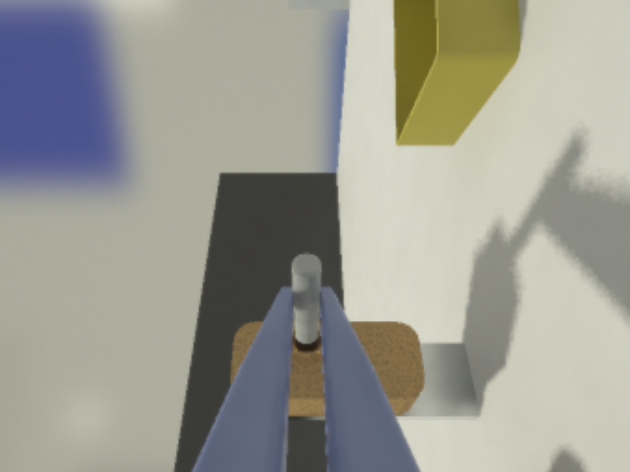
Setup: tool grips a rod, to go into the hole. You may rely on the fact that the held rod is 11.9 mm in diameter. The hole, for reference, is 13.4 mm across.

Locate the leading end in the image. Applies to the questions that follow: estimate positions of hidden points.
x=306, y=334
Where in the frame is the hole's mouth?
x=306, y=339
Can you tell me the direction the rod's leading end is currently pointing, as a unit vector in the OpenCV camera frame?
[0.00, 0.53, 0.85]
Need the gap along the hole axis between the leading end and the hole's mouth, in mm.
2 mm
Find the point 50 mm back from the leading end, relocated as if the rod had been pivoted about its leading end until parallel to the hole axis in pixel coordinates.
x=306, y=279
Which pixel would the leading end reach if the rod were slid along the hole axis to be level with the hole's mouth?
x=306, y=336
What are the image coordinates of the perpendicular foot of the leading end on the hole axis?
x=306, y=338
